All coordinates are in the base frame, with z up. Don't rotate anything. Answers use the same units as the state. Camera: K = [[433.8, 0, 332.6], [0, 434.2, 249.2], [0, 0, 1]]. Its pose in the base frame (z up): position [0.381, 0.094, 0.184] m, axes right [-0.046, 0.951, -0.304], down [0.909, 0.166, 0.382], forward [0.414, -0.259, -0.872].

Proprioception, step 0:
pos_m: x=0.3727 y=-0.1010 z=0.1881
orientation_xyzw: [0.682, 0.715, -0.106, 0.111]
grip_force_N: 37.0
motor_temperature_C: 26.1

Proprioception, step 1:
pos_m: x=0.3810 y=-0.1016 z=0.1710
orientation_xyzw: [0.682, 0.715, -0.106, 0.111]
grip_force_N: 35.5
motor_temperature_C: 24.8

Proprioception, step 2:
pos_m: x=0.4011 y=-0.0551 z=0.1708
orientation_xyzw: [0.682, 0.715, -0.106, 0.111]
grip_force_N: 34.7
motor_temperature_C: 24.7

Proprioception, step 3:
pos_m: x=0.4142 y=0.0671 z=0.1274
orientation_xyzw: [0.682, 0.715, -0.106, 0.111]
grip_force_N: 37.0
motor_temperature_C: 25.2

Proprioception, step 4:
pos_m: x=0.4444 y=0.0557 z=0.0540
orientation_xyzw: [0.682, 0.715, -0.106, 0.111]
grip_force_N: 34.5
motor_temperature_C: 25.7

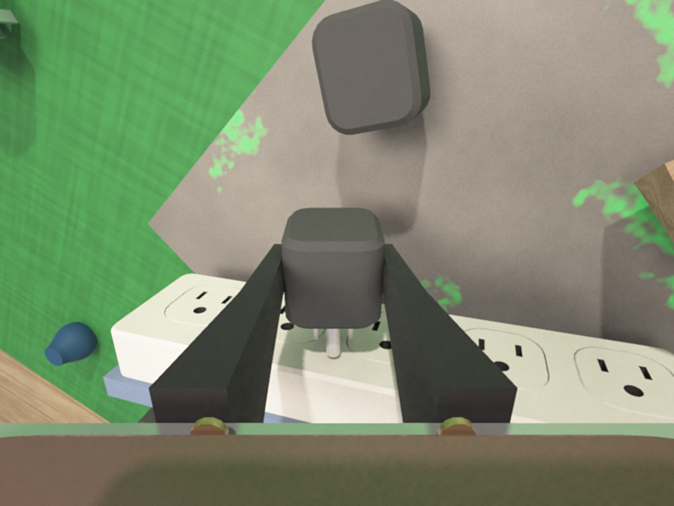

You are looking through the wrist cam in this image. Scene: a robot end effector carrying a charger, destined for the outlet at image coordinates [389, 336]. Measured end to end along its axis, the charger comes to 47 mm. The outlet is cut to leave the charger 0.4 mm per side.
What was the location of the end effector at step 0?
x=0.3727 y=-0.1010 z=0.1881
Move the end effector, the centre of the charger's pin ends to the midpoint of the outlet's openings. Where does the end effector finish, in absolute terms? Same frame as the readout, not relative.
x=0.4451 y=0.0739 z=0.0406
